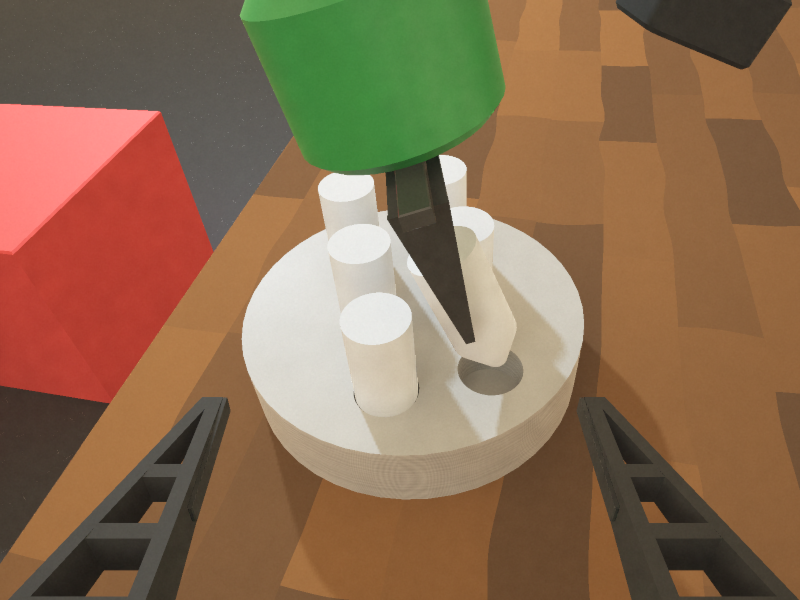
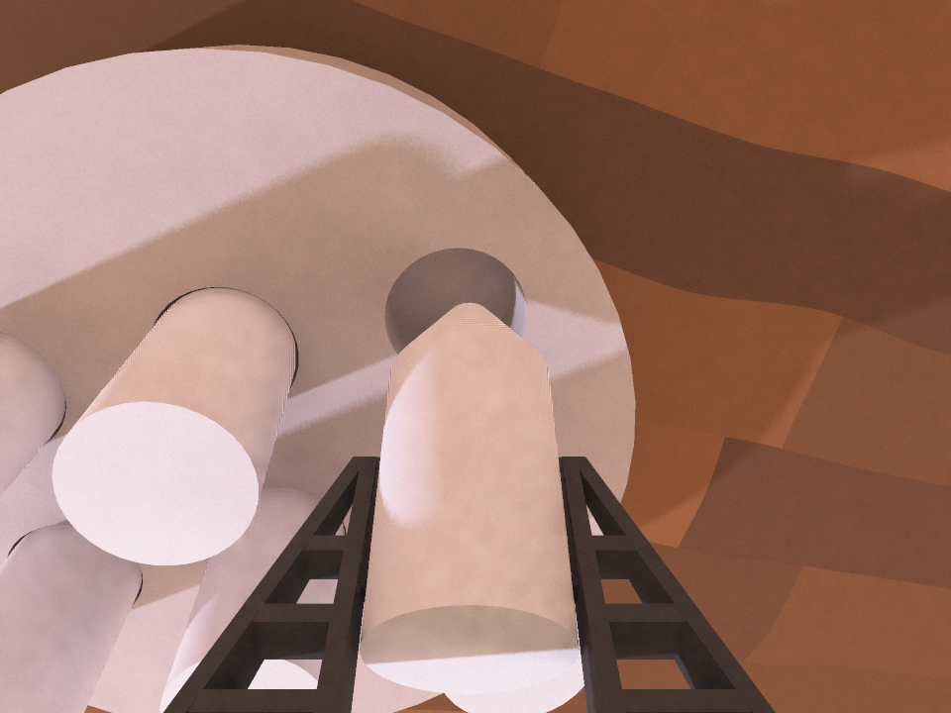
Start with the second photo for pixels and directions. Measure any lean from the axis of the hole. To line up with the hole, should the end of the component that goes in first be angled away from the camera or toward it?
away
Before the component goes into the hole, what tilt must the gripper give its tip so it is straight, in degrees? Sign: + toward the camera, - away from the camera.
-19°
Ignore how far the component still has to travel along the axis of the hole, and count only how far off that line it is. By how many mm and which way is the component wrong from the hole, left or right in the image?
2.7 mm right
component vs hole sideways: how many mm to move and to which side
2.7 mm, left
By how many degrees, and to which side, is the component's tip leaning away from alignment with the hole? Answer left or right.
10 degrees, right
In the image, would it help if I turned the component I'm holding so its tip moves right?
No
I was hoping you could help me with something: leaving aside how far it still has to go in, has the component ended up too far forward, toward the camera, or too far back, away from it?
forward
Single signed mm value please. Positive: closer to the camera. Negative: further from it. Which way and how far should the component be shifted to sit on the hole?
-2.6
